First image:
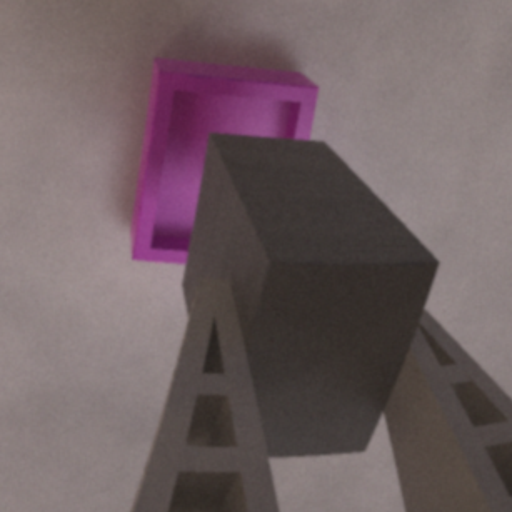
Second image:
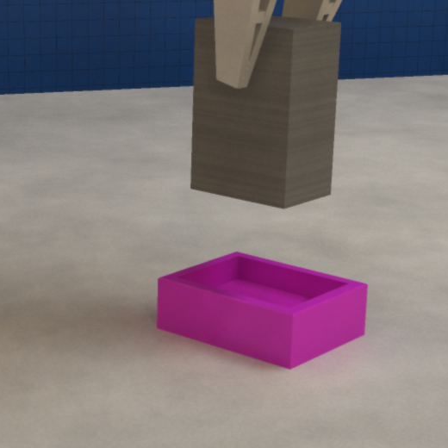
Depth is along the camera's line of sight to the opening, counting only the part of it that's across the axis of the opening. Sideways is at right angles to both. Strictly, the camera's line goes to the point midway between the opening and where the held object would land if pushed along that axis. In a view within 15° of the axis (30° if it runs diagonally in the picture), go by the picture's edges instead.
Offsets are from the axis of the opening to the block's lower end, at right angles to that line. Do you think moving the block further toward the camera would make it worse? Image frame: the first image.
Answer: Yes
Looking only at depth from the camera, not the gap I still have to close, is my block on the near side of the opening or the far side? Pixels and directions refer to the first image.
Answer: It's on the near side.
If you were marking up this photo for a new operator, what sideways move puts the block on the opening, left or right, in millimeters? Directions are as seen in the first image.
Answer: Left, 1.8 mm
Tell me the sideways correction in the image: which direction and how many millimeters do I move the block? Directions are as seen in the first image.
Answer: Left, 1.8 mm
